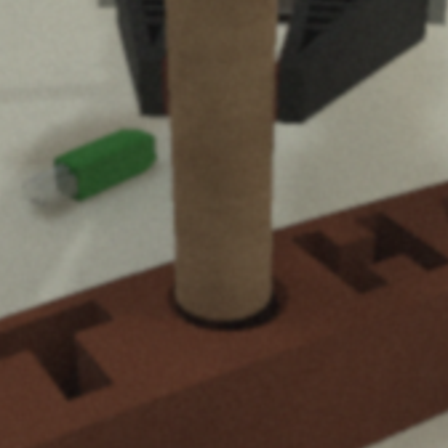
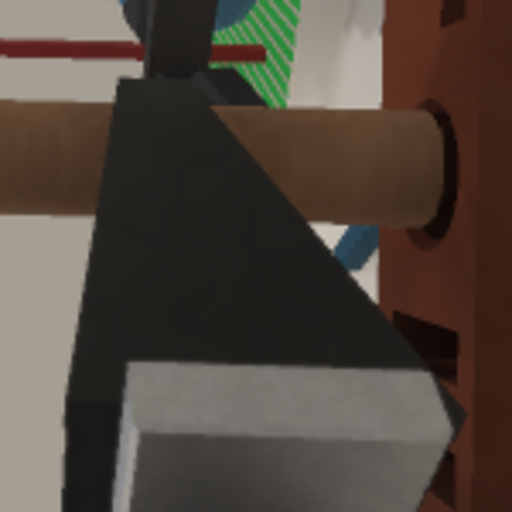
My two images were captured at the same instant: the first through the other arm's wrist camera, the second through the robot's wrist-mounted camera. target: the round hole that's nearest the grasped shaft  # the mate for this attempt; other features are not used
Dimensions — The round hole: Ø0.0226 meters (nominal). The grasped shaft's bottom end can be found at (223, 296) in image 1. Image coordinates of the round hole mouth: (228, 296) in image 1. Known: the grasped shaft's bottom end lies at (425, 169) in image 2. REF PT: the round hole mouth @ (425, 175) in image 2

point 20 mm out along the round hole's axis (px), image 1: (227, 216)
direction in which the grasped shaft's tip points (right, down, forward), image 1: [-0.01, 0.72, 0.70]
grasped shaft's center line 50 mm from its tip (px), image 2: (139, 160)
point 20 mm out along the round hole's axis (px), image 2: (310, 171)
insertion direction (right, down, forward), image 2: [1.00, 0.03, -0.02]
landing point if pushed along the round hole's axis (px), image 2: (426, 169)
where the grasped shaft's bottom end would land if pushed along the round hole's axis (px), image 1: (223, 297)

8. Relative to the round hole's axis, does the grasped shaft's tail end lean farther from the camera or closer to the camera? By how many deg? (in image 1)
0°

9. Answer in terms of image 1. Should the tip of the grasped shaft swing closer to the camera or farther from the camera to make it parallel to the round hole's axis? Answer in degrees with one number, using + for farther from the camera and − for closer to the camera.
0

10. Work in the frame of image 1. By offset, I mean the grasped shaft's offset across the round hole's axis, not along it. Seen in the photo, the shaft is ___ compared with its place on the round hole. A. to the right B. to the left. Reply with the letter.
B

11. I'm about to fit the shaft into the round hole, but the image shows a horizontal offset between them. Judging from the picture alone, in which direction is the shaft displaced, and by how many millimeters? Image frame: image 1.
Left, 1.0 mm.
